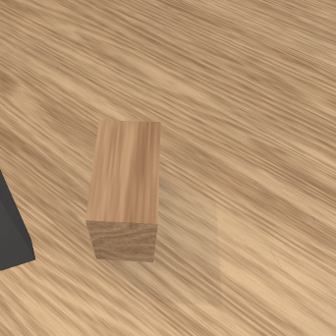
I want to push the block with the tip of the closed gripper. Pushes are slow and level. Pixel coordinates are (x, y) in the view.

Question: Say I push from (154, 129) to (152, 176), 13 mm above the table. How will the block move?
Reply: It slides, and turns clockwise by about 10° (seen from above).
